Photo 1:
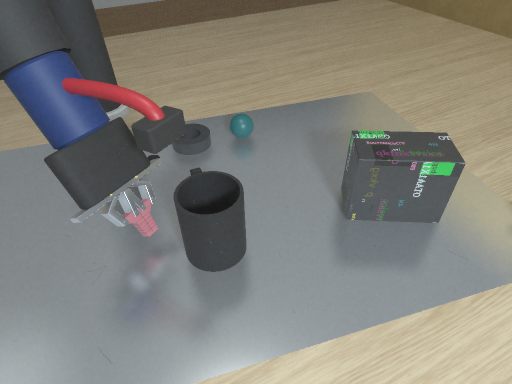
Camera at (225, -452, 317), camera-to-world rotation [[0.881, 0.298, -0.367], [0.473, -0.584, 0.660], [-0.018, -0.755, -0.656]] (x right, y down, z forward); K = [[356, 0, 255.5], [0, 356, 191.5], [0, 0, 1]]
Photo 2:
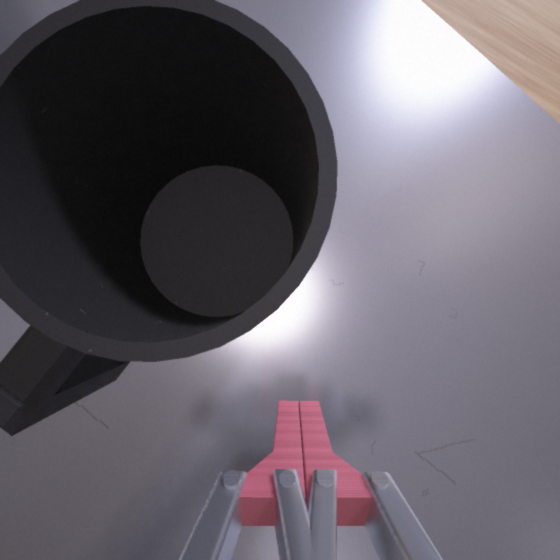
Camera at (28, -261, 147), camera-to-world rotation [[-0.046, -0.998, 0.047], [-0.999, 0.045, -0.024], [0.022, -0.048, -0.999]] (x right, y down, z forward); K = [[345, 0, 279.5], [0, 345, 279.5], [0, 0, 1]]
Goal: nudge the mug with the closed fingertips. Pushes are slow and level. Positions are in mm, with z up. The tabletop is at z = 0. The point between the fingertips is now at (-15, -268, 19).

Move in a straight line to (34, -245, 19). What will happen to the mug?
It slides along with almost no turn.

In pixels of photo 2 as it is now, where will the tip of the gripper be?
(228, 283)

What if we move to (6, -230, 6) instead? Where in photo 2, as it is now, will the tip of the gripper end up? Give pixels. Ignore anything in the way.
(196, 355)

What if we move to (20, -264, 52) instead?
(285, 324)

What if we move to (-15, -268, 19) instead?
(296, 414)

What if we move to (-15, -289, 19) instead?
(352, 411)

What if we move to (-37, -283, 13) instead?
(337, 465)
